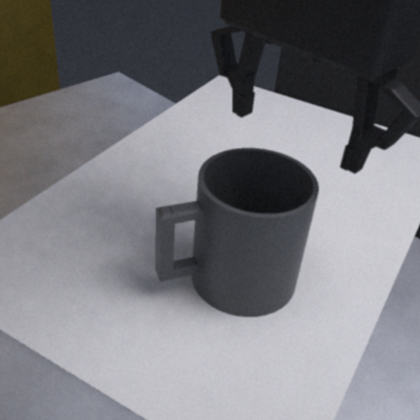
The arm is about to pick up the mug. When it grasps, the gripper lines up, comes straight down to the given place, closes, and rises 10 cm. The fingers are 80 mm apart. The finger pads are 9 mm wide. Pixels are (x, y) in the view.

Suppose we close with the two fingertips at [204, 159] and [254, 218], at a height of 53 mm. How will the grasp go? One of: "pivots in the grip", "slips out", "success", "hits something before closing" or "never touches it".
success
